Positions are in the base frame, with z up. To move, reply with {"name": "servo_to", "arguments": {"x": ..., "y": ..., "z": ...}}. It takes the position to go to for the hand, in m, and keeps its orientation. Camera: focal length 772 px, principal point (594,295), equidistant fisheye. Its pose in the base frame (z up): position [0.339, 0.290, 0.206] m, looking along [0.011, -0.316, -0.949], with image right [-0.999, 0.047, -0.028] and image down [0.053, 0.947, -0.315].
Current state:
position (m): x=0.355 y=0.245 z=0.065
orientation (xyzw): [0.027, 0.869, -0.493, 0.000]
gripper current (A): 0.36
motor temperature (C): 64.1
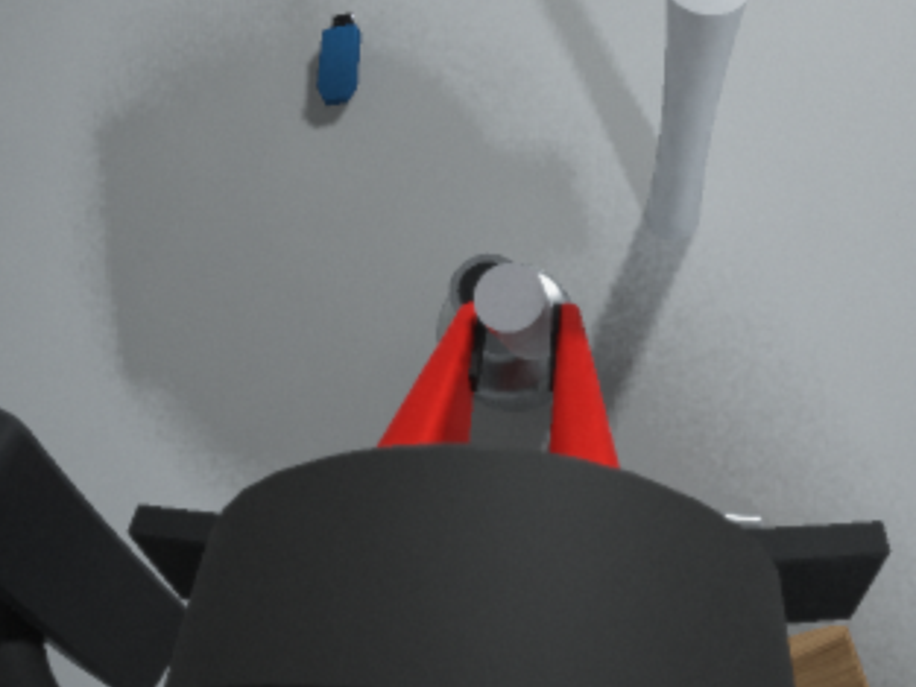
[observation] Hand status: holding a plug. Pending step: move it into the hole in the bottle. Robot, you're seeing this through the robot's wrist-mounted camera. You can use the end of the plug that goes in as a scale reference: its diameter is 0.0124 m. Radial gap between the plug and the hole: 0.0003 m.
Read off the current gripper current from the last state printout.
0.36 A
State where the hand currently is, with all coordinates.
x=0.355 y=0.245 z=0.065
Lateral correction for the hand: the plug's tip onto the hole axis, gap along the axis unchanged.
{"name": "servo_to", "arguments": {"x": 0.365, "y": 0.234, "z": 0.065}}
